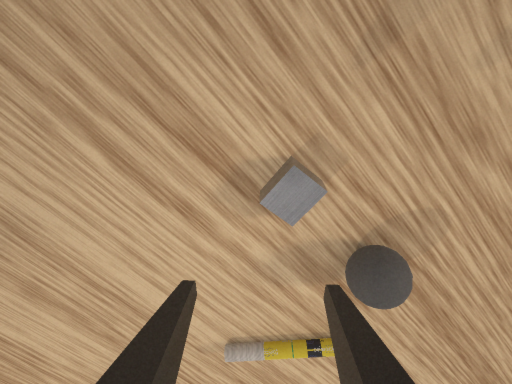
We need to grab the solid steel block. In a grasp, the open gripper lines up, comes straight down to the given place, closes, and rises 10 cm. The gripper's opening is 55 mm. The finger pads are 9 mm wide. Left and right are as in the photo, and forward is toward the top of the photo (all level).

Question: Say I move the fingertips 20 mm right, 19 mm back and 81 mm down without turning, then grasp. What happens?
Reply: A finger catches its edge, and pushes it aside.

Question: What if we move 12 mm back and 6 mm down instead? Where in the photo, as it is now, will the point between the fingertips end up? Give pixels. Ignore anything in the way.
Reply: [260, 298]

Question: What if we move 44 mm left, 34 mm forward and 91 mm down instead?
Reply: [198, 149]

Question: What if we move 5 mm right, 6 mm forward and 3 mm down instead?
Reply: [271, 273]

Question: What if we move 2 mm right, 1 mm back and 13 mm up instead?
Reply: [263, 317]
